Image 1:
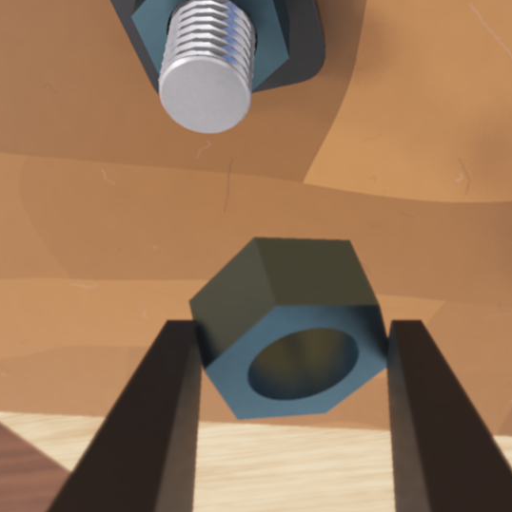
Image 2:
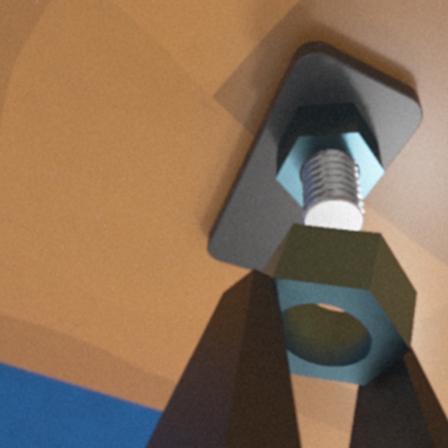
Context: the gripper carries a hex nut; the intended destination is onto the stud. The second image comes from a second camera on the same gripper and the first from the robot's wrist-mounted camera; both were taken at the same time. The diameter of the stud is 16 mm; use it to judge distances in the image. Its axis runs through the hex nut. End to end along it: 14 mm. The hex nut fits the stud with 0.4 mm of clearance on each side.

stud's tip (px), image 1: (204, 98)
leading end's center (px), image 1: (281, 299)
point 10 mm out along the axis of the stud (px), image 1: (199, 136)
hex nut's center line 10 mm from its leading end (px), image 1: (297, 347)
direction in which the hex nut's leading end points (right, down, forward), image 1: [-0.26, -0.75, 0.61]
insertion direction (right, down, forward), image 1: [0.00, -0.82, 0.57]
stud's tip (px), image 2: (333, 222)
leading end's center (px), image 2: (337, 280)
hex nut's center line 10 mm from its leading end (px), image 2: (326, 321)
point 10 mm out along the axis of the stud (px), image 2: (335, 252)
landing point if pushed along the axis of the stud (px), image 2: (328, 163)
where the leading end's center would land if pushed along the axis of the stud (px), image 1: (283, 157)
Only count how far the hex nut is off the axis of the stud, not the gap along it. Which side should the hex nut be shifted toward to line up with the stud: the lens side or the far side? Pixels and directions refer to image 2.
the far side
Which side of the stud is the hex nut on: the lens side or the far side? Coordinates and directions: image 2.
the lens side
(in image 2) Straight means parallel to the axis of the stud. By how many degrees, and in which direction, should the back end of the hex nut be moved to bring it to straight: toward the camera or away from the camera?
7°, away from the camera
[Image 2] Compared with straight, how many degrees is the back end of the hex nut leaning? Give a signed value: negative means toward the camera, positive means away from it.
-7°
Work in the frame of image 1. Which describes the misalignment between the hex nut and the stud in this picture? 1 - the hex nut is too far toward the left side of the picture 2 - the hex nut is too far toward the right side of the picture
2
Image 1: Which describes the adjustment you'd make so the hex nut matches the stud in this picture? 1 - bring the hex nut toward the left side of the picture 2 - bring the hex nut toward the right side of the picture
1
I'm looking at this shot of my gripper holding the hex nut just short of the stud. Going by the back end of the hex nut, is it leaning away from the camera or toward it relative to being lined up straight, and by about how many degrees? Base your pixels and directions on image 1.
Toward the camera, 7°
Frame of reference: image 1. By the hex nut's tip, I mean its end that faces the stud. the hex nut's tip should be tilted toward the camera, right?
yes
